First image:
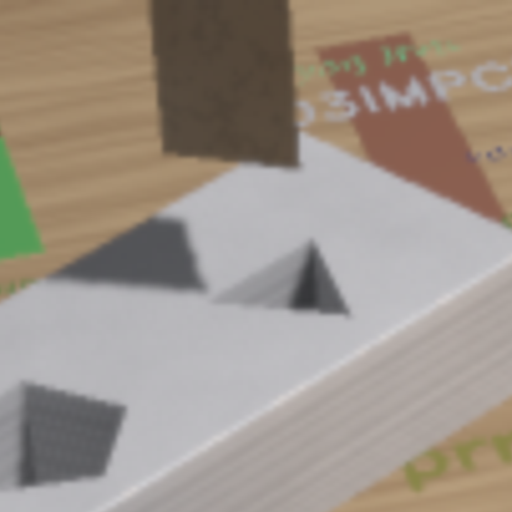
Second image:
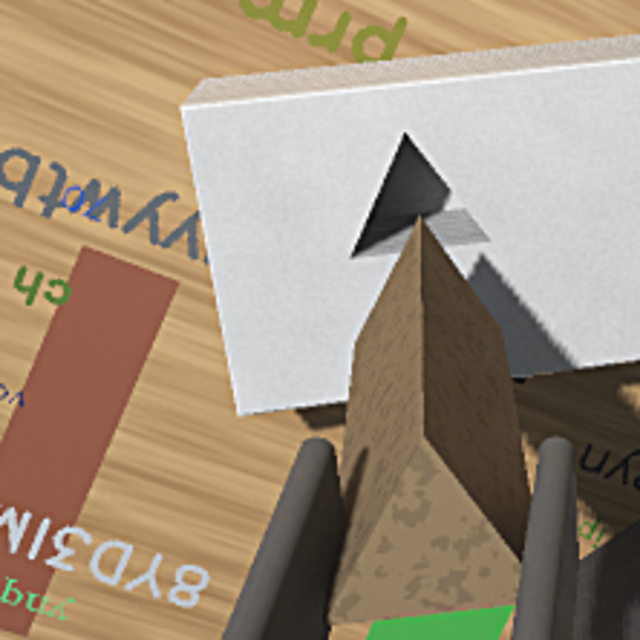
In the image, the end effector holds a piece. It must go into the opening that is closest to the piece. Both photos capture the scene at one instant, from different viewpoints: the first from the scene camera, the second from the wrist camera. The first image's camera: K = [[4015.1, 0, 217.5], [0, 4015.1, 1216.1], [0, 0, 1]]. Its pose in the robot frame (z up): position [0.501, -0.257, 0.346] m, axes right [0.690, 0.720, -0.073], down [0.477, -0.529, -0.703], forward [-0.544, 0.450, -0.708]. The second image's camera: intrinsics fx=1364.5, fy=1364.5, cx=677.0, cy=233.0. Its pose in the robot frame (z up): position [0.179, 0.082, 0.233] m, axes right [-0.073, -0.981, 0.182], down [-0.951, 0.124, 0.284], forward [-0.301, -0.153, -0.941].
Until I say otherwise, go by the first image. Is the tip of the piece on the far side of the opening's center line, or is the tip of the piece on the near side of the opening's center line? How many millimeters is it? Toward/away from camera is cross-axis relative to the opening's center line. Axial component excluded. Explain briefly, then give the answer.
The first image: leading end at [245, 140], opening at [290, 285]
The second image: leading end at [426, 297], opening at [415, 211]
Let g be the gap along the axis, d the offset away from the first image's camera, and s the offset to the right in the first image
s ≈ -5.0 mm
In the first image it looks 20.8 mm out along the axis: 0.85 g + 0.53 d = 20.8
In the second image it looks 12.2 mm out along the axis: 0.27 g + 0.79 d - 0.55 s = 12.2
Solving: g = 21.6 mm, d = 4.6 mm
Final answer: far side, 4.6 mm
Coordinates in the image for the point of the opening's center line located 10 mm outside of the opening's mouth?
[286, 225]
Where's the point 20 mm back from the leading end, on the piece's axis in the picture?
[235, 13]
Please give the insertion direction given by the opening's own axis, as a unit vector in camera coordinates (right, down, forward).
[0.07, 0.70, 0.71]
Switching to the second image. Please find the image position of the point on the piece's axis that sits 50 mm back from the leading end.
[430, 448]
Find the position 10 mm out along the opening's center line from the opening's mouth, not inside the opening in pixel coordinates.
[415, 229]
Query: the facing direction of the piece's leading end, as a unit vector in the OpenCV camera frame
[-0.18, -0.28, 0.94]
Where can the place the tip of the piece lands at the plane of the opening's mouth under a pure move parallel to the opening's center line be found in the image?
[425, 252]
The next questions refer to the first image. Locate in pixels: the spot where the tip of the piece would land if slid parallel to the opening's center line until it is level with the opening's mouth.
[255, 270]
